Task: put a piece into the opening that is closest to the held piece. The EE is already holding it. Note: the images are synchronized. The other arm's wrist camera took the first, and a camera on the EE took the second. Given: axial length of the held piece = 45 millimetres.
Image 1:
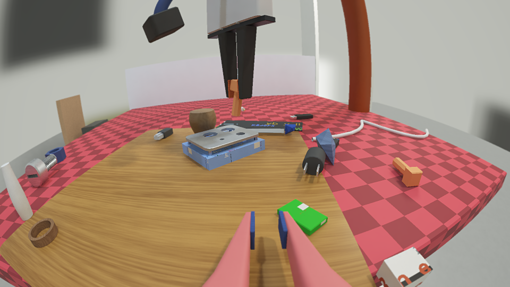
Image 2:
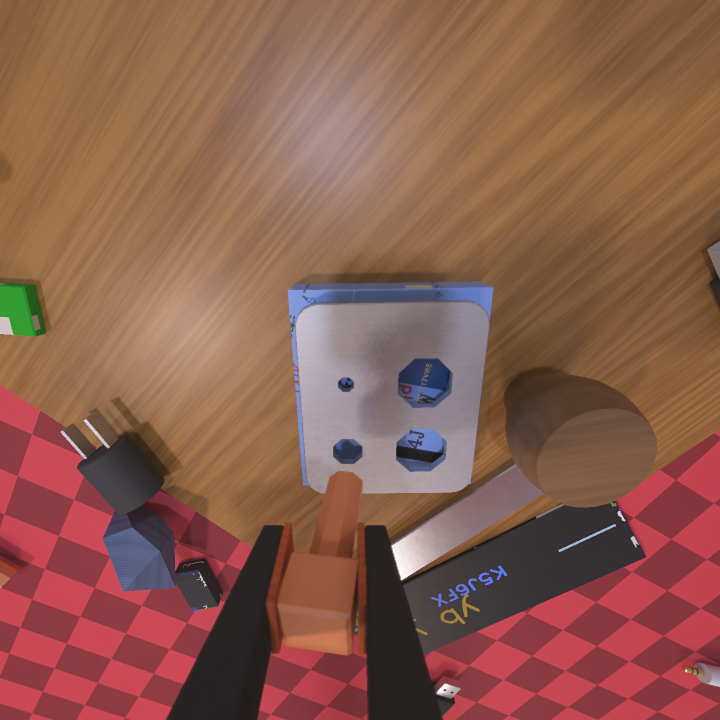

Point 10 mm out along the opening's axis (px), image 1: [240, 126]
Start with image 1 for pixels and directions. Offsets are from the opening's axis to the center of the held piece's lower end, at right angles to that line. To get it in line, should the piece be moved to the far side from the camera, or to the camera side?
To the far side from the camera, 3.3 mm.
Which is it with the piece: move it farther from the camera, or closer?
Move it farther from the camera, 3.3 mm.
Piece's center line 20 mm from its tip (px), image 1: [237, 99]
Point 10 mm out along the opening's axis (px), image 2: [347, 467]
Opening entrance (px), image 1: [240, 133]
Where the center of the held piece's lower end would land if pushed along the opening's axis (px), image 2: [347, 439]
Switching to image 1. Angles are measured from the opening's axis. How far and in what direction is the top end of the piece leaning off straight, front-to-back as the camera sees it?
2° toward the camera
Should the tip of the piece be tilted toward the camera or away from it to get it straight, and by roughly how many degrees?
Toward the camera, 2°
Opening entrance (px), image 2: [347, 451]
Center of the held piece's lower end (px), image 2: [345, 483]
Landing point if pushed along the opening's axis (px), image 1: [237, 134]
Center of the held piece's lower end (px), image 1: [235, 115]
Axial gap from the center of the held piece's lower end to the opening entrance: 26.5 mm
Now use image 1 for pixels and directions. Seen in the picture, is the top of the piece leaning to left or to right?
right
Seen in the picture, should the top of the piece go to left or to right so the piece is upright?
left
